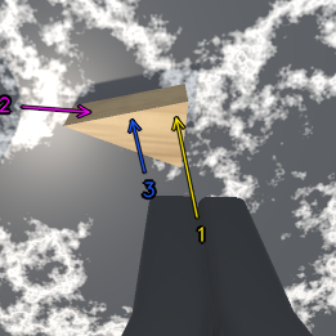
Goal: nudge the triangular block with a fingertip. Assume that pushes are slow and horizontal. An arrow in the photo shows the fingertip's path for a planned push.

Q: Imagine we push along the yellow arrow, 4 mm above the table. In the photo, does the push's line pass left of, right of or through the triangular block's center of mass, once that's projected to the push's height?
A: Right of it

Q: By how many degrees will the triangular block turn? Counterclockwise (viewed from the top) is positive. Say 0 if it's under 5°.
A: 40
